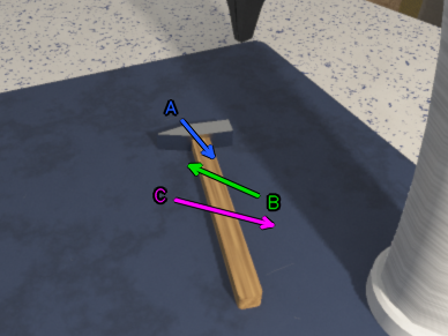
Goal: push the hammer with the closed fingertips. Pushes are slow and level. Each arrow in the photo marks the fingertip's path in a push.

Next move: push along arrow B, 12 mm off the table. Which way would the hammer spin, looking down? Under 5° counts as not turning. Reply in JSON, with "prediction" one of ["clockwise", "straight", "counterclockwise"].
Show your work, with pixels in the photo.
The push goes from [258, 195] to [190, 165].
In the photo, it goes mostly left.
The center of mass is at [203, 144].
The push's line passes below the center of mass.
Pushing left, below the center of mass, turns it clockwise.
Answer: {"prediction": "clockwise"}
